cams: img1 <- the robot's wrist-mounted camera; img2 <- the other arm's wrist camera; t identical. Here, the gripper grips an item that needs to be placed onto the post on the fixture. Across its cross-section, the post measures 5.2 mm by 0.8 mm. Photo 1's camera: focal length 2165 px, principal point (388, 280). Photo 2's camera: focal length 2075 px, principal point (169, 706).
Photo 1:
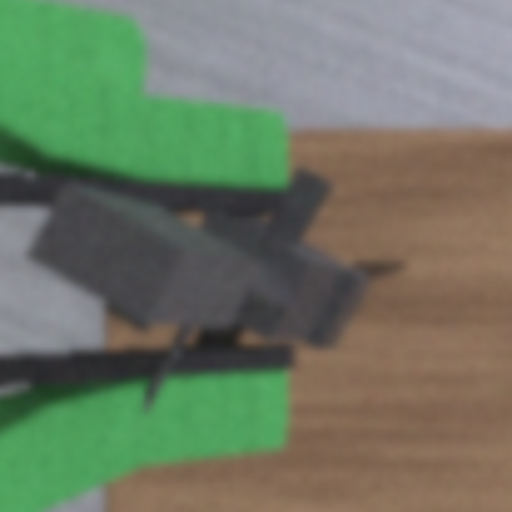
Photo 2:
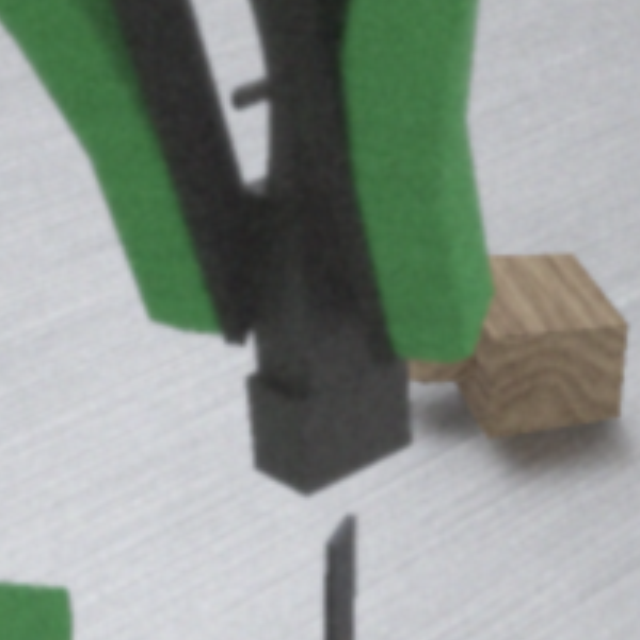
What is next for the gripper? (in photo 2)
Tilt the item's tail end 4.0 degrees right, pivoting on its leading end. Twist it 28.8 degrees counterclockwise, as seen from its tail end. Shift the item 0.6 mm right and 1.9 mm to the far side. Then slide it straight on.
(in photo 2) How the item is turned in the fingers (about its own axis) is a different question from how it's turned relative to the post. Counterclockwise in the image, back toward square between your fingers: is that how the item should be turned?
Yes
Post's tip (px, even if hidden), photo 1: (328, 279)
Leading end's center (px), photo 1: (295, 282)
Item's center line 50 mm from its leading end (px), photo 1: (142, 259)
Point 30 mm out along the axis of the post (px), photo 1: (285, 290)
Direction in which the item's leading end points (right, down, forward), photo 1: [0.13, 0.03, 0.99]
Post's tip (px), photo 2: (340, 528)
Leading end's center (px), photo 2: (333, 459)
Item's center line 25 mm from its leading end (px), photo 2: (309, 141)
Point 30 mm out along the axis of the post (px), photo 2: (343, 155)
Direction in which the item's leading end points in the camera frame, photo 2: [0.11, 0.81, 0.58]
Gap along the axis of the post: 7.1 mm
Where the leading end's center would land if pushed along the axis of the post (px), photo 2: (333, 540)
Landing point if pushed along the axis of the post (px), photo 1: (304, 280)
